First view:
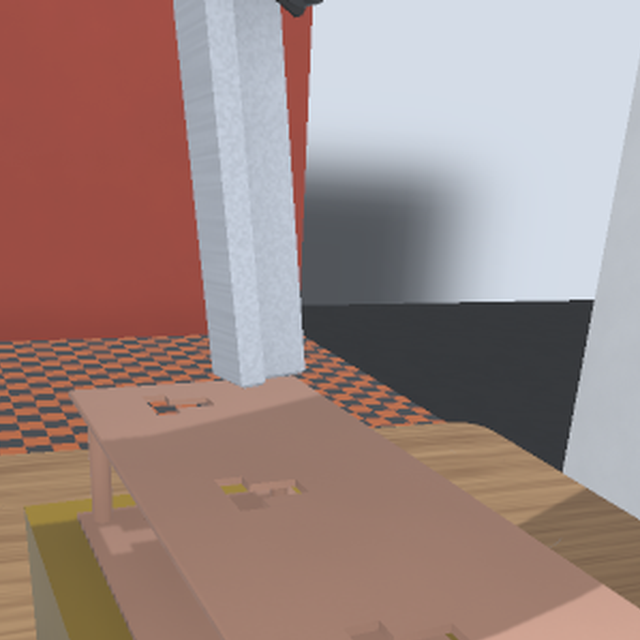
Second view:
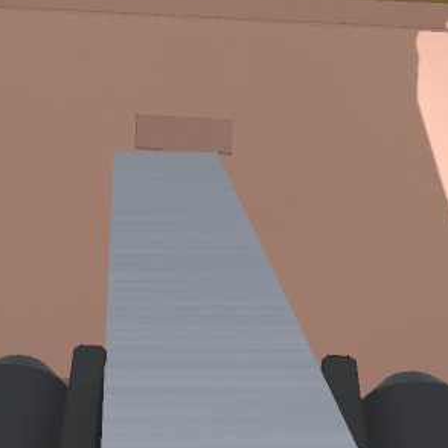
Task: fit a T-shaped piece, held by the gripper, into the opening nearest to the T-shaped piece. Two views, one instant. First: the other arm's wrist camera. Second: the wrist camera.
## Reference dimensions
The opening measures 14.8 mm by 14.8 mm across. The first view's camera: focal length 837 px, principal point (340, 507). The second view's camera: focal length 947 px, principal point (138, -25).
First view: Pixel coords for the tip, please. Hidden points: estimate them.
(263, 376)
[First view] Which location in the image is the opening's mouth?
(265, 490)
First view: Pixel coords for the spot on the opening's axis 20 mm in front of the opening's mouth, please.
(268, 384)
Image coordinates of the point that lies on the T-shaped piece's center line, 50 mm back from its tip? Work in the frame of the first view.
(235, 46)
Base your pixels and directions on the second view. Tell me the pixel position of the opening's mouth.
(182, 163)
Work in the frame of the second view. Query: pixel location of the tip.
(164, 201)
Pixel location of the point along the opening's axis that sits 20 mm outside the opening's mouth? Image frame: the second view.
(175, 208)
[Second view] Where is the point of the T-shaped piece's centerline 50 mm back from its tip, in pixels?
(193, 370)
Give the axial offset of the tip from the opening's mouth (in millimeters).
22 mm
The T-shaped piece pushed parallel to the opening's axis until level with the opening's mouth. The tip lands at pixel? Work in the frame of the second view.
(173, 153)
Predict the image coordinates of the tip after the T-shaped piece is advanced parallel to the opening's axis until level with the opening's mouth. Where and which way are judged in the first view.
(260, 493)
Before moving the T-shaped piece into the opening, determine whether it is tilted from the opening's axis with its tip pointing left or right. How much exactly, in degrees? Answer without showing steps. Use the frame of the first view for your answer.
right, 6°
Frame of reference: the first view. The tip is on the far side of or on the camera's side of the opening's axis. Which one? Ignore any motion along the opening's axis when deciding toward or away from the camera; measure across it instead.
camera's side
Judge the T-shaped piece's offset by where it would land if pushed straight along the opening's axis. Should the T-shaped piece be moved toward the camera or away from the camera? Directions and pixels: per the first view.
away from the camera
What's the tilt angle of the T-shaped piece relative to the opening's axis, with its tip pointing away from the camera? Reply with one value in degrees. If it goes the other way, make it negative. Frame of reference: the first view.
-4
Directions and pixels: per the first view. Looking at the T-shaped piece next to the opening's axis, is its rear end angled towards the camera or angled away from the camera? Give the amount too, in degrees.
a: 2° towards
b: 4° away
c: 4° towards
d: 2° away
b
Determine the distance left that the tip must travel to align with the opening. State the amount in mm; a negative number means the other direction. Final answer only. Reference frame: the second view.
-2
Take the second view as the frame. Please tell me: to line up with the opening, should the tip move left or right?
right
